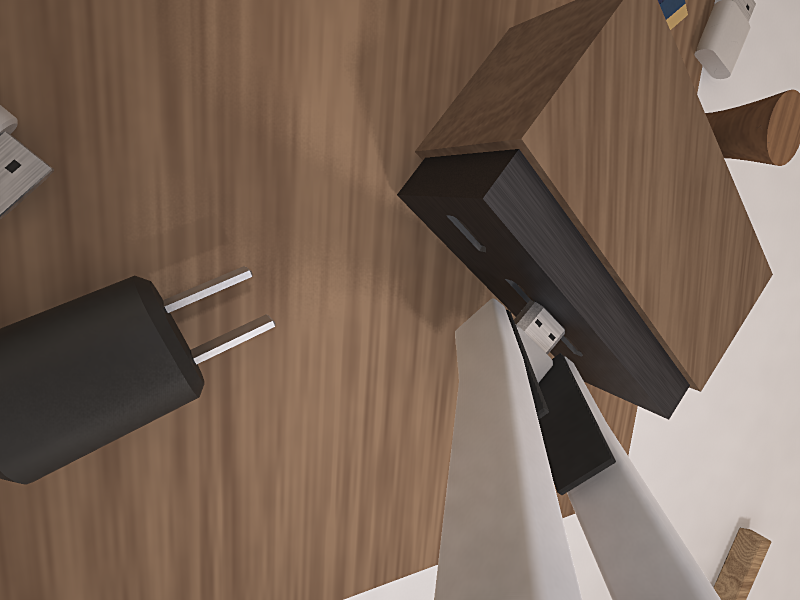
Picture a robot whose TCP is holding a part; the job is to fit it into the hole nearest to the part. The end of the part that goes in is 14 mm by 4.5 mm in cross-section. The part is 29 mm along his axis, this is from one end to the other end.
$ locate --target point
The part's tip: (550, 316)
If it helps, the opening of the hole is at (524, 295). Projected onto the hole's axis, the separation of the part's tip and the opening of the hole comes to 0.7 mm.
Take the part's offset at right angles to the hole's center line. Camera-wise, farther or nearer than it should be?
Farther
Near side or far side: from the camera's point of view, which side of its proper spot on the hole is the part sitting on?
Far side
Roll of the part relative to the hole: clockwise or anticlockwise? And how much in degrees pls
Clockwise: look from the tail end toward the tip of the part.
Anticlockwise, 11°
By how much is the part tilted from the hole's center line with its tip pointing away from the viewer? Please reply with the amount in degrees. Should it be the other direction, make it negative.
-1
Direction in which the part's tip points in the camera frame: [0.65, -0.75, 0.08]
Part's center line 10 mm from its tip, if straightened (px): (530, 345)
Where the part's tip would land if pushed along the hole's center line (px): (551, 314)
